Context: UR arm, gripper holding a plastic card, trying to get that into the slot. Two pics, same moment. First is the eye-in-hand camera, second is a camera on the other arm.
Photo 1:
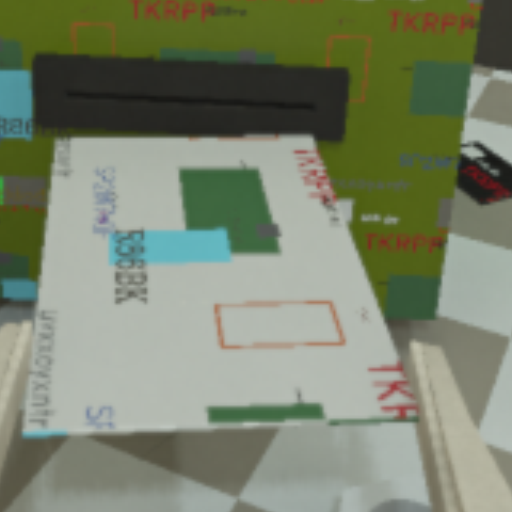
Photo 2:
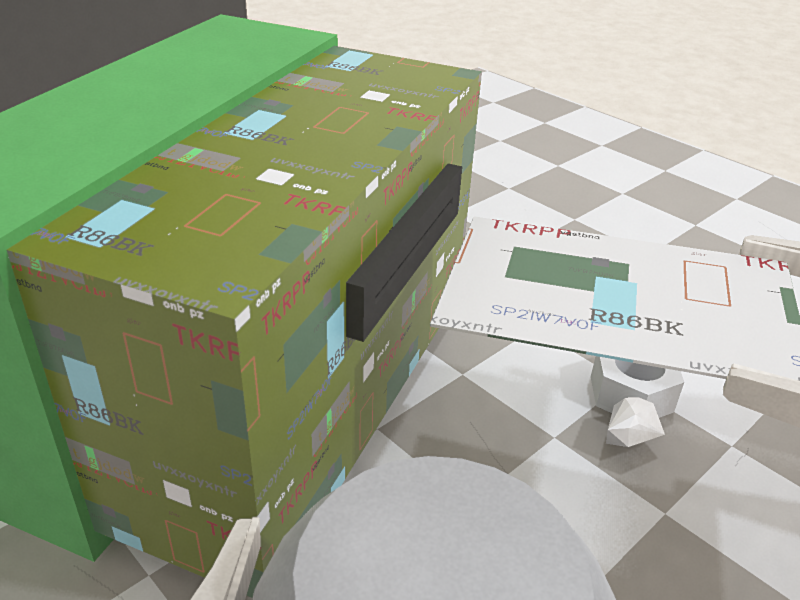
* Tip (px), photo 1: (185, 138)
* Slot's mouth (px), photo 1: (189, 102)
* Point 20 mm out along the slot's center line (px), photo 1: (183, 145)
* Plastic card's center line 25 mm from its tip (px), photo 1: (194, 198)
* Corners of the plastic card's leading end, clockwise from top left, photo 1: (63, 138), (305, 135), (305, 139), (63, 141)
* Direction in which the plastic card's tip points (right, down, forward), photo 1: [-0.10, -0.36, 0.93]
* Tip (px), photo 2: (453, 265)
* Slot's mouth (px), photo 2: (418, 245)
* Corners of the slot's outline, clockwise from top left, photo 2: (450, 200), (450, 204), (378, 298), (378, 294)
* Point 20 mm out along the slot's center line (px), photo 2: (489, 263)
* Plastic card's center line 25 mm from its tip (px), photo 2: (548, 280)
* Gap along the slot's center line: 10.5 mm
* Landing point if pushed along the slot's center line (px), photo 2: (417, 256)
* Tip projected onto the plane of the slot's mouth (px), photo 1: (188, 116)

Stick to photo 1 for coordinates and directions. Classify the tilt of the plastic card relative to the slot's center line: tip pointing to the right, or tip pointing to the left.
Left

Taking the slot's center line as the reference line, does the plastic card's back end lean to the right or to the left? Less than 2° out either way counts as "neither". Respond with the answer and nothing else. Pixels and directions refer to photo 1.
Right

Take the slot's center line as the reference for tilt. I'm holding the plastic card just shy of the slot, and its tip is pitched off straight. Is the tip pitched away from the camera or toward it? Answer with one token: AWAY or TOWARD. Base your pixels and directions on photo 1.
AWAY

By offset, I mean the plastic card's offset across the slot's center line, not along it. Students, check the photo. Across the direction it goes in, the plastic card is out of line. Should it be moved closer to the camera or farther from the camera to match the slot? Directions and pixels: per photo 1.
Closer

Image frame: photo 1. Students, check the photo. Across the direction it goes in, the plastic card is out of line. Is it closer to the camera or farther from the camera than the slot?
Farther

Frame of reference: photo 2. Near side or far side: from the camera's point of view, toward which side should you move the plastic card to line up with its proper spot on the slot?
Near side

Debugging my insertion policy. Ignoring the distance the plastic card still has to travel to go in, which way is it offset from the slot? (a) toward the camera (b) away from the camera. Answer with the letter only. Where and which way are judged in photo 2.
b
